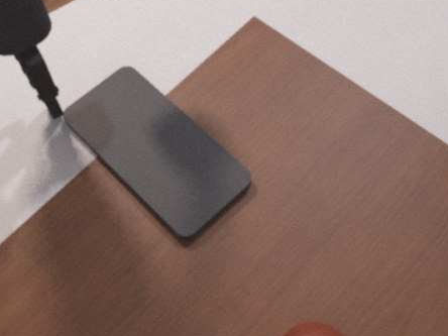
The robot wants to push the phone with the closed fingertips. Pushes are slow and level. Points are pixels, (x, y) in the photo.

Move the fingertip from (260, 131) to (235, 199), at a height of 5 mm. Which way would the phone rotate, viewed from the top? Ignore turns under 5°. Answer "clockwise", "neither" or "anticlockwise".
clockwise
